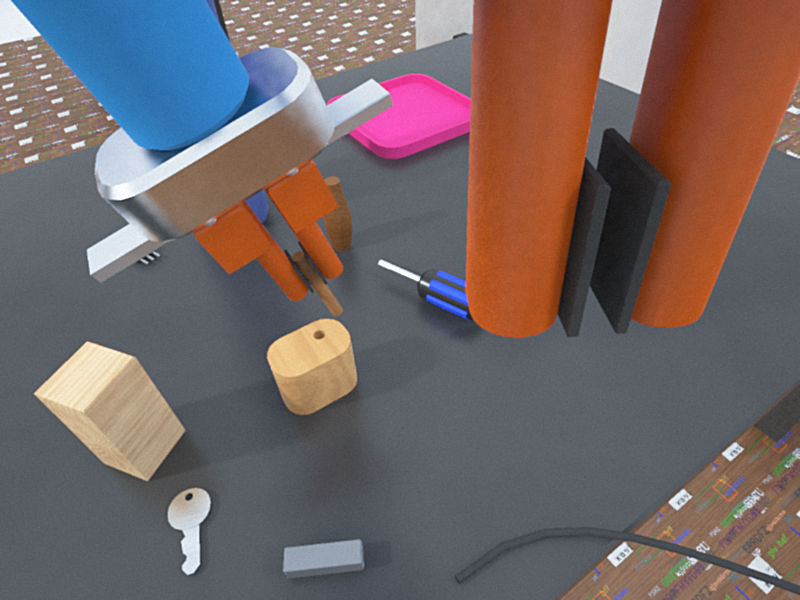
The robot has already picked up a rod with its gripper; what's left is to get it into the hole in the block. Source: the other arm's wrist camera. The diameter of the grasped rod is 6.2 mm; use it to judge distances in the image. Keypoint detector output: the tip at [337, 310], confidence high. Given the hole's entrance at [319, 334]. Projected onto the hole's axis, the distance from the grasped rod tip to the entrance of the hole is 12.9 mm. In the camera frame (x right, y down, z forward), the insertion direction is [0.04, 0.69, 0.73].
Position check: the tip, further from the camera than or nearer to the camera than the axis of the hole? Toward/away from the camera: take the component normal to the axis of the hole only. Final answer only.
further
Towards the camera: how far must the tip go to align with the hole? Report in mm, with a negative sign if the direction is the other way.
2.3
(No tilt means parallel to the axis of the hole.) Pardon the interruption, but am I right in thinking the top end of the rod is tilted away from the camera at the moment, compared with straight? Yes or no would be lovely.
No
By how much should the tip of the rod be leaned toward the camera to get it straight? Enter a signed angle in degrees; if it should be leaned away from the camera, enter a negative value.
4.3°
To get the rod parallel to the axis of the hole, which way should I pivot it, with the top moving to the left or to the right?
right
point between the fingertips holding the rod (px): [314, 279]
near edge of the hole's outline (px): [320, 339]
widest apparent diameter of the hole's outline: 12 px
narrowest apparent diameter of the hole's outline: 9 px
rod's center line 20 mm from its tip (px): [321, 289]
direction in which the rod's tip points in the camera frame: [0.29, 0.55, 0.78]
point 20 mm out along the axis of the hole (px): [313, 309]
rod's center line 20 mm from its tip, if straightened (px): [332, 283]
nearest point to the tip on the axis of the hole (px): [315, 318]
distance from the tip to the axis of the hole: 12.4 mm
